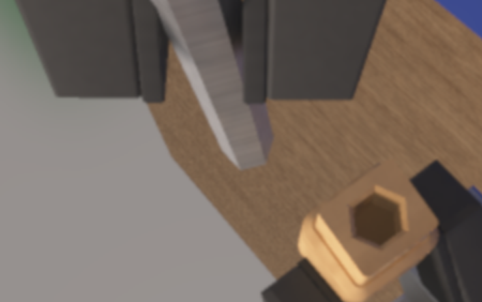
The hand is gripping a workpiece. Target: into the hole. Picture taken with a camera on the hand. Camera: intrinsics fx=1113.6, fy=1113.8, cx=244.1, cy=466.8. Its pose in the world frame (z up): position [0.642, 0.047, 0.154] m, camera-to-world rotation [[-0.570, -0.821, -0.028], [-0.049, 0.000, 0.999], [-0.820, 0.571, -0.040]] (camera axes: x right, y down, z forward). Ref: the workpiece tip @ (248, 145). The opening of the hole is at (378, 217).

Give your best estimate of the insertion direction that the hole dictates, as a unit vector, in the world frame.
[0.00, 1.00, -0.07]
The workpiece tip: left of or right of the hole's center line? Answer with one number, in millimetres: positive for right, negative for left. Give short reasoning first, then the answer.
Tip at (248, 145), hole at (378, 217)
Gap along the axis ≈ 7.5 mm
Pushed straight in, it lands at (248, 161)
Its miss has a component of 129.7 px left
Scale that way ≈ 8.68 px/mm
Offset = 129.7 / 8.68 = 14.9 mm
Answer: -14.9
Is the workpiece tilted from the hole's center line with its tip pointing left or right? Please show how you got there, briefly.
Tip at (248, 145)
30 mm back along its center line: (222, 71)
If it were straight, that would be at (245, 54)
The difference has a component of 22.9 px left
At about 12.25 px/mm, that's 22.9 / 12.25 = 1.9 mm
Its tail end leans asin(1.9 / 30) = 4° that way, so its tip points right
Answer: Right
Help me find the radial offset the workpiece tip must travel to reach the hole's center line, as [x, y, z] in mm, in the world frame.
[-13.8, -0.6, -8.5]
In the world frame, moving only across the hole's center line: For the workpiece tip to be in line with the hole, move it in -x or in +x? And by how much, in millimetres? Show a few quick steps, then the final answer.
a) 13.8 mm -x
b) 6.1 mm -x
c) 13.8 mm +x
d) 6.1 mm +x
Move right ≈ 14.9 mm, along [-0.57, -0.06, -0.82]
Move down in the image ≈ 6.5 mm, along [-0.82, 0.04, 0.57]
x: 14.9 × -0.57 + 6.5 × -0.82 = -13.8 mm
Answer: a
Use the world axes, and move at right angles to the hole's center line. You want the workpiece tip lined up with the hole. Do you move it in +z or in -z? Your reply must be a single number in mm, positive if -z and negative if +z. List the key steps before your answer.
Move right ≈ 14.9 mm, along [-0.57, -0.06, -0.82]
Move down in the image ≈ 6.5 mm, along [-0.82, 0.04, 0.57]
z: 14.9 × -0.82 + 6.5 × 0.57 = -8.5 mm
Answer: 8.5
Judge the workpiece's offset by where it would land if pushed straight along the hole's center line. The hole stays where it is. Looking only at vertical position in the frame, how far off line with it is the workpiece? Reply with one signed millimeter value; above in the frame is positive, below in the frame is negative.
+6.5 mm
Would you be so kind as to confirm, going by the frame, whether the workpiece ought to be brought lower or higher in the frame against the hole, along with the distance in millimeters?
Lower, 6.5 mm
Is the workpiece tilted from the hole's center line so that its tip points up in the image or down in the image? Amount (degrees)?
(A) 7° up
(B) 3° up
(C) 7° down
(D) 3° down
B
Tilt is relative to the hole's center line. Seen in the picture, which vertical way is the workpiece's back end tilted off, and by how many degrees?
Down, 3°
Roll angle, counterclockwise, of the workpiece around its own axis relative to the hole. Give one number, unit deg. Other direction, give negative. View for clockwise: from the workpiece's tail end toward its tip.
-23
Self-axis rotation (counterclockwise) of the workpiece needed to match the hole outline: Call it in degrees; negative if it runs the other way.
23
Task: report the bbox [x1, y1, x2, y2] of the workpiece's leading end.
[223, 120, 272, 170]
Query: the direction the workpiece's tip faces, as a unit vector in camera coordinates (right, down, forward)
[0.07, -0.09, 0.99]
